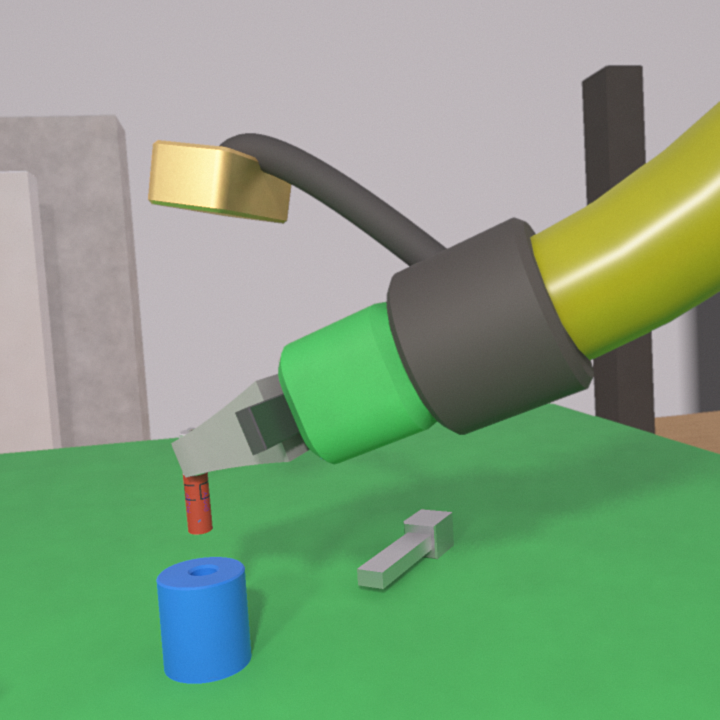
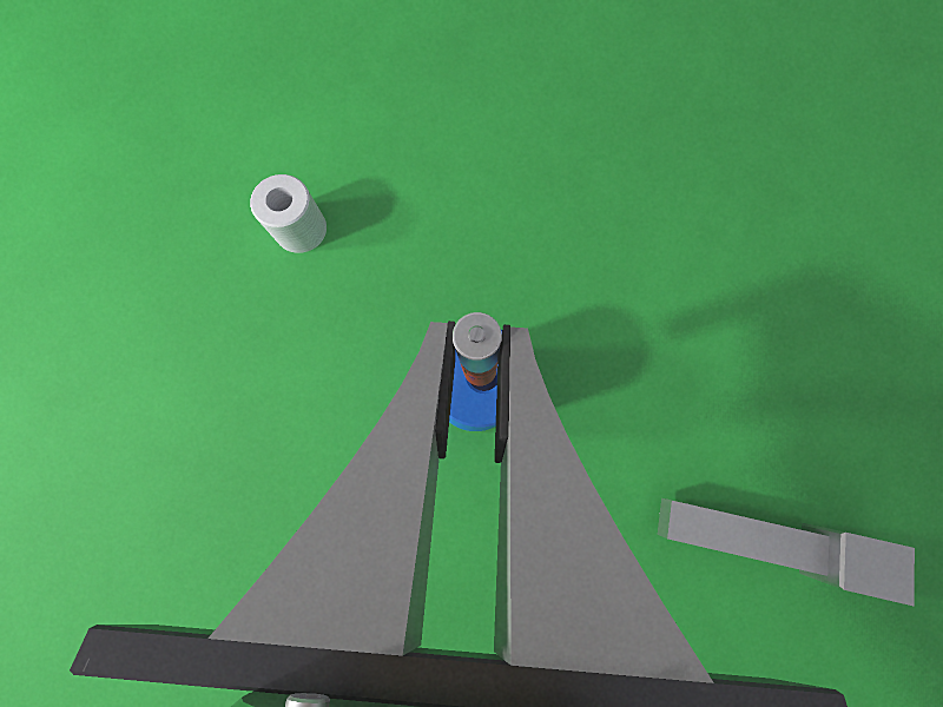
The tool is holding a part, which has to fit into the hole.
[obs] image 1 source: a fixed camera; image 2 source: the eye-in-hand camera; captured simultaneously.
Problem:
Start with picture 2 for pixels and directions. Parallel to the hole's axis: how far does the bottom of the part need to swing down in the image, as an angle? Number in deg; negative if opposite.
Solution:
+1.1

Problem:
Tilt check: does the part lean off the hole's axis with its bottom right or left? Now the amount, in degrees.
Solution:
right, 3.6 degrees

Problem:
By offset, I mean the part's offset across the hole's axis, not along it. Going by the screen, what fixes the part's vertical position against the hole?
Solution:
Bring it higher

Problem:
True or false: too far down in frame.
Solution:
True
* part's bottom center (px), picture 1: (200, 530)
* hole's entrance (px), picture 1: (203, 570)
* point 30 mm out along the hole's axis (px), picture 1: (198, 502)
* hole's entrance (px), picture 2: (484, 374)
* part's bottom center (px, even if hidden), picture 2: (480, 369)
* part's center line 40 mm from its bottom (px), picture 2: (477, 339)
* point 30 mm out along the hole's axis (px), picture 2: (490, 357)
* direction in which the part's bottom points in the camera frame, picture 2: [0.05, 0.18, 0.98]
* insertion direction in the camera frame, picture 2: [-0.01, 0.20, 0.98]
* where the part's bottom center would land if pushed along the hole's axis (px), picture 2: (477, 379)
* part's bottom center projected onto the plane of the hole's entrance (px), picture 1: (203, 572)
